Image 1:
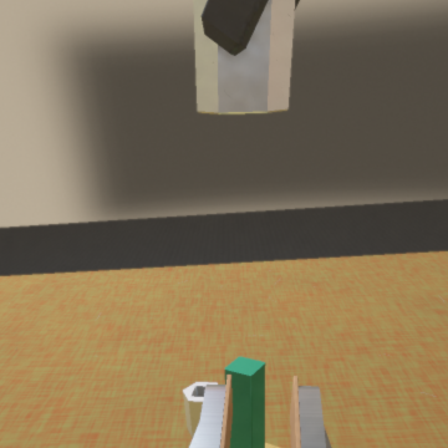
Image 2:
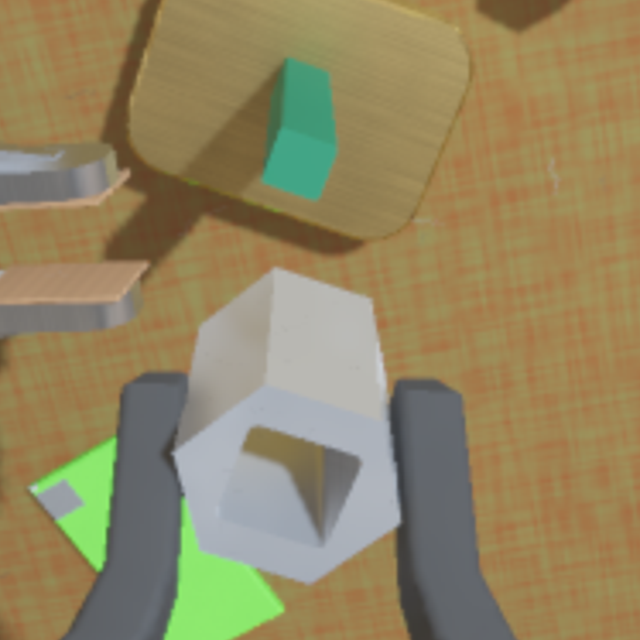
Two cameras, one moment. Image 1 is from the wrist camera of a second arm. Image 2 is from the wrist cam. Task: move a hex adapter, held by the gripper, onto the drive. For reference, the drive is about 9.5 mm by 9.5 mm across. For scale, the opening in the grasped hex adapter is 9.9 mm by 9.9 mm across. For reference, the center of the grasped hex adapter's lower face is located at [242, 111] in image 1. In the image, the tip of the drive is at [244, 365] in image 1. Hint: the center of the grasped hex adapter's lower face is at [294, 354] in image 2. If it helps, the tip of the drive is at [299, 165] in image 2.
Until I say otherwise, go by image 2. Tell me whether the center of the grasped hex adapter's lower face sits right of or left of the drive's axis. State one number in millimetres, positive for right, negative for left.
-0.5
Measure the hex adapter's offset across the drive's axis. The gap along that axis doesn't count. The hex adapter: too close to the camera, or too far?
Too far
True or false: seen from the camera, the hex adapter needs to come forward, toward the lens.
True
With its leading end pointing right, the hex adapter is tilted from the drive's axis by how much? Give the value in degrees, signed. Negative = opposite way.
1
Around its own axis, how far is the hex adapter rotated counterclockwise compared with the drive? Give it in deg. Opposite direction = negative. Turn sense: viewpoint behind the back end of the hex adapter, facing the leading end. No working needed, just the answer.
1
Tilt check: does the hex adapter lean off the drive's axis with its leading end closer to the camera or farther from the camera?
closer
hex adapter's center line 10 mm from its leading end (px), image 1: [243, 53]
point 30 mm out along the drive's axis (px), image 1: [242, 265]
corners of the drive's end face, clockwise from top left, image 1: [223, 369], [239, 356], [266, 362], [250, 376]
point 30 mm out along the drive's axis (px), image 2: [299, 231]
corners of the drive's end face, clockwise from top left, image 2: [281, 126], [339, 147], [317, 202], [260, 182]
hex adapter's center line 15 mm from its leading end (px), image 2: [290, 436]
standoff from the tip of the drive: 63.8 mm
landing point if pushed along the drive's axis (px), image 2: [296, 170]
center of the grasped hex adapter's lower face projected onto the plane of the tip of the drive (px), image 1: [247, 366]
